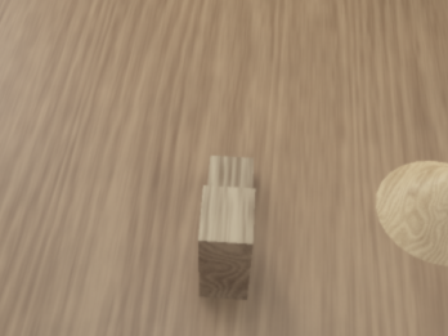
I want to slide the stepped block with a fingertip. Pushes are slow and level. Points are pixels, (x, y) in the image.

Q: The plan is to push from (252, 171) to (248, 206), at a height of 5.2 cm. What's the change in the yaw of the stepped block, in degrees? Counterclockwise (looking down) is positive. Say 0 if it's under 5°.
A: -20
